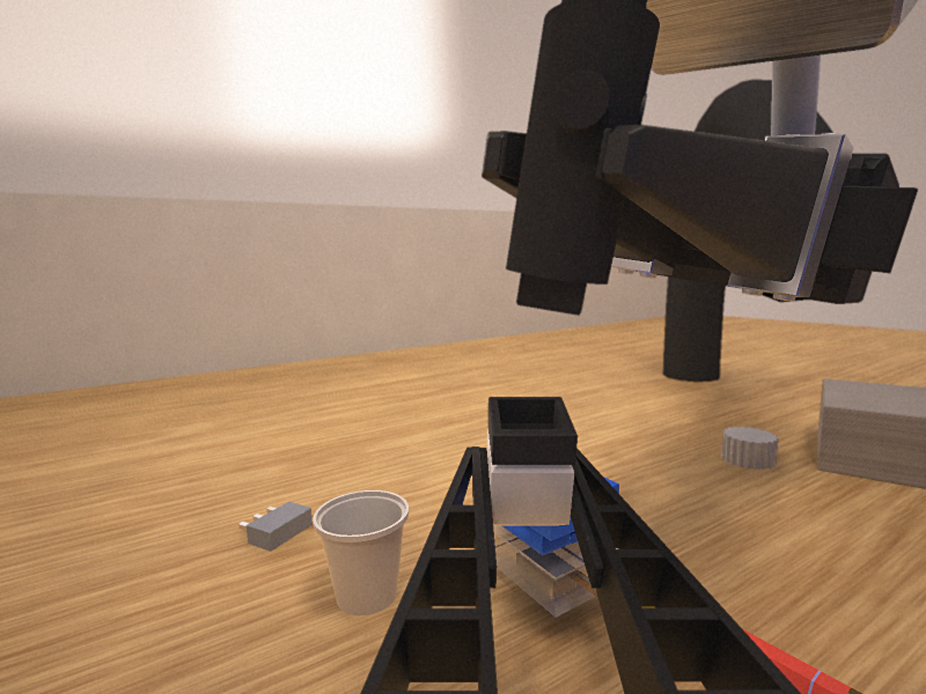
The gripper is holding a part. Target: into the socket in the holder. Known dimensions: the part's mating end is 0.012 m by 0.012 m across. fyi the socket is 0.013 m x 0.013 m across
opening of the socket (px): (529, 413)
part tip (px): (550, 306)
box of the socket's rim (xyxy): [497, 399, 566, 429]
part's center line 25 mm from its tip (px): (574, 174)
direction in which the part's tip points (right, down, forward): [-0.13, 0.96, 0.23]
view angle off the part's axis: 83°
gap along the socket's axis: 23.7 mm
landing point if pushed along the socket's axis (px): (543, 413)
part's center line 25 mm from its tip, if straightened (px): (559, 171)

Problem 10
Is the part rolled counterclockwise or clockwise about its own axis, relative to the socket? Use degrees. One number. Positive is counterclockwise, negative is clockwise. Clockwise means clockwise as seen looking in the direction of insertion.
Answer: -16

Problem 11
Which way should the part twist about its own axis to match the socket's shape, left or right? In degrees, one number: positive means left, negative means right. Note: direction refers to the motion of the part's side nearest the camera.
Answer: -16

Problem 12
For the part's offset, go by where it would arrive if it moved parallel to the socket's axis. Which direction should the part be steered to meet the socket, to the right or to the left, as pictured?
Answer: It should be steered to the left.

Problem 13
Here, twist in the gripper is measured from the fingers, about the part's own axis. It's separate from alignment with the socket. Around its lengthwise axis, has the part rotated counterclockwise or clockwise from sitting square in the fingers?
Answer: counterclockwise

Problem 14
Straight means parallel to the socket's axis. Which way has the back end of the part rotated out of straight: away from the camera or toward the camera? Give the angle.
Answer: Away from the camera, 9°

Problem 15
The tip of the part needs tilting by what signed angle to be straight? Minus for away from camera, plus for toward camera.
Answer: -9°

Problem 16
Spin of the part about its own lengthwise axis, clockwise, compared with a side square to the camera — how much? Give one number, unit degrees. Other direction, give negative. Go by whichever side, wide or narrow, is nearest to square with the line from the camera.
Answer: 4
